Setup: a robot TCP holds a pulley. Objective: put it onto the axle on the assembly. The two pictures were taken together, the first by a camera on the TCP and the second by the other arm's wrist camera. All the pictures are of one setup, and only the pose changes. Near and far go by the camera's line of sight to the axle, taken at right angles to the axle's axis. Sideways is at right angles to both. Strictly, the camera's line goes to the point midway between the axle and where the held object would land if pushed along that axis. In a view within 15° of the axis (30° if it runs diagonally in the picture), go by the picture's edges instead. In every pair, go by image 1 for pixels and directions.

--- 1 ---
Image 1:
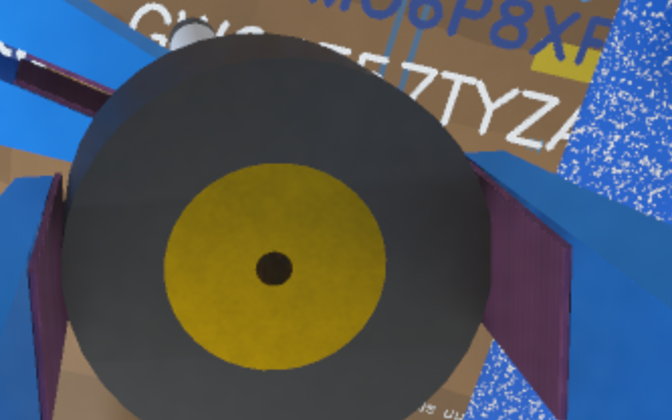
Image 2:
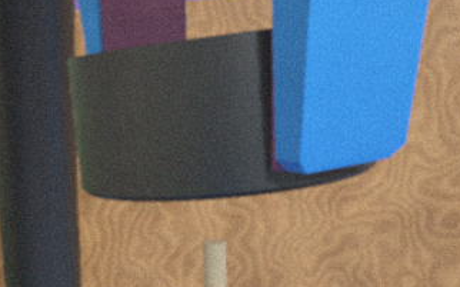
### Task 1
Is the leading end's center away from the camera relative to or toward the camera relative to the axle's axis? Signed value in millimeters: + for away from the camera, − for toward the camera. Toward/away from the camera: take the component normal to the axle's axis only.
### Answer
+2
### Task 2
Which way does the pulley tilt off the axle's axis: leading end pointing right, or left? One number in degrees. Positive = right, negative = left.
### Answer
-3
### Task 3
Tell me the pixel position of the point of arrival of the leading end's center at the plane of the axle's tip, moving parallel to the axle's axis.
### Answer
[238, 189]

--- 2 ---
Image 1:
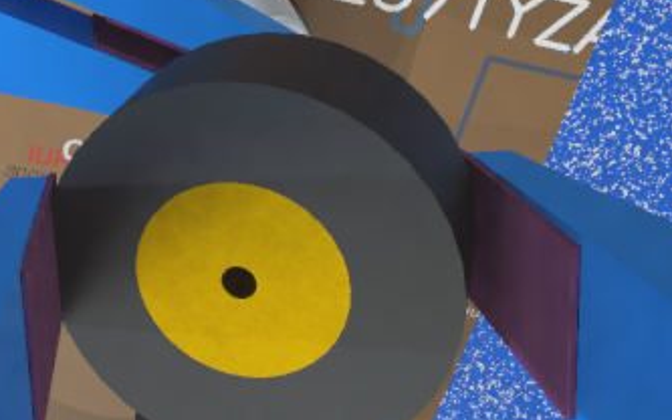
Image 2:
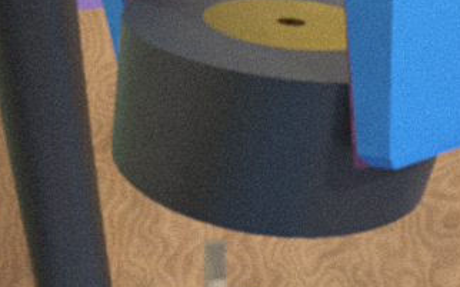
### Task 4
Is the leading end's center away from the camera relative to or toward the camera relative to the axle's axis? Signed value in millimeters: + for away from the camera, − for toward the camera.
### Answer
+1
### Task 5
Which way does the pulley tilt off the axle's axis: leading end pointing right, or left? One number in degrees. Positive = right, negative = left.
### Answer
+18
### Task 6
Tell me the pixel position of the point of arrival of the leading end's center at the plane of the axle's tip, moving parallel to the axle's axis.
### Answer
[266, 169]
